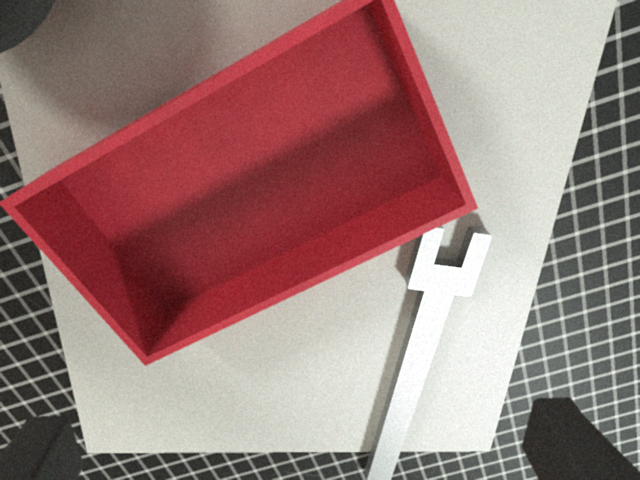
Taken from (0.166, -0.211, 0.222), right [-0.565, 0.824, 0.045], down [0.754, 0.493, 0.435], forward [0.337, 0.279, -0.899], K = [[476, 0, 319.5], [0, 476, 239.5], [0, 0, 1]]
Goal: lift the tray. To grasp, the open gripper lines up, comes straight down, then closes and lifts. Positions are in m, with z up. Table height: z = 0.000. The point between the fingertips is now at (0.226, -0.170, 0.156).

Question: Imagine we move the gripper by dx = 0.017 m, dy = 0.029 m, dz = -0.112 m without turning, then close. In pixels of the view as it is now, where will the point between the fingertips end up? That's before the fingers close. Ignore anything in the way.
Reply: (335, 275)

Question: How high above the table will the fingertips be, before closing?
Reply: 0.043 m

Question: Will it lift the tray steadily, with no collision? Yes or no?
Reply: No
